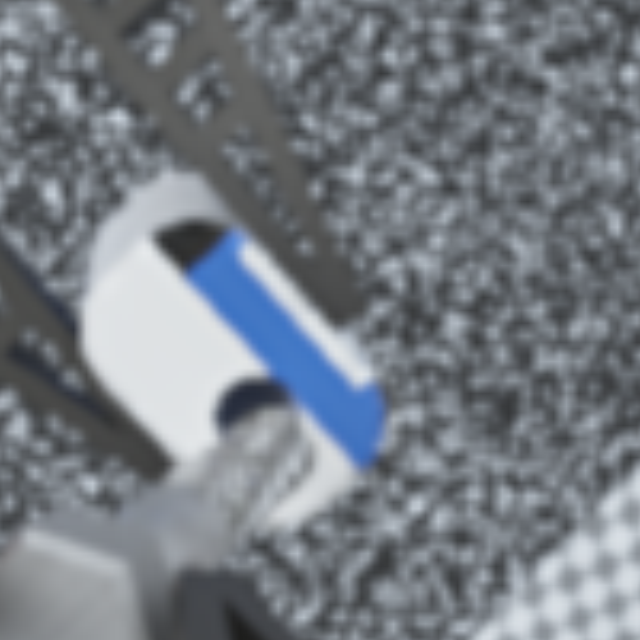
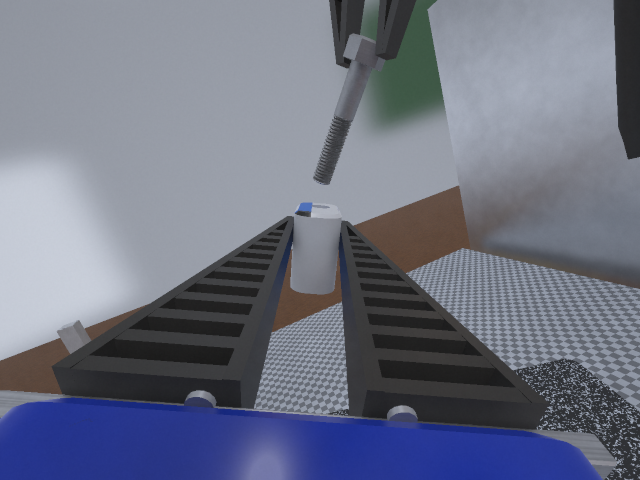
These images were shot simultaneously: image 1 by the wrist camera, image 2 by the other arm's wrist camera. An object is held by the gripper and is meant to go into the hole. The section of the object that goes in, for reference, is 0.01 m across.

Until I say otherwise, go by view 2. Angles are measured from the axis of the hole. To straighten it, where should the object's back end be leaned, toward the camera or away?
It should be leaned away from the camera.

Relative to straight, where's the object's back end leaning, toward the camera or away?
It's leaning toward the camera.

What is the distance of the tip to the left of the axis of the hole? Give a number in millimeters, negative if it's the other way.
0.8

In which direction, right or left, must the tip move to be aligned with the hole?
Right

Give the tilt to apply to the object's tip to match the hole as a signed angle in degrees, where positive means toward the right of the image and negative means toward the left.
+14°

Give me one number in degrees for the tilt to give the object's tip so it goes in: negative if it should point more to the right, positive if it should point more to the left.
-14°
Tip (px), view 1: (275, 450)
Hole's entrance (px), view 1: (255, 416)
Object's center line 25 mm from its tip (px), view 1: (204, 508)
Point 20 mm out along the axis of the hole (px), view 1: (266, 463)
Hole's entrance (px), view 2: (320, 206)
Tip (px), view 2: (321, 181)
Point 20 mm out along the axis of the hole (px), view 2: (323, 168)
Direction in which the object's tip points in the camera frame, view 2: [-0.32, 0.80, 0.50]
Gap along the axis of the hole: 13.3 mm
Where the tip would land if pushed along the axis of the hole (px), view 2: (319, 206)
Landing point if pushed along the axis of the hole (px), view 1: (268, 419)
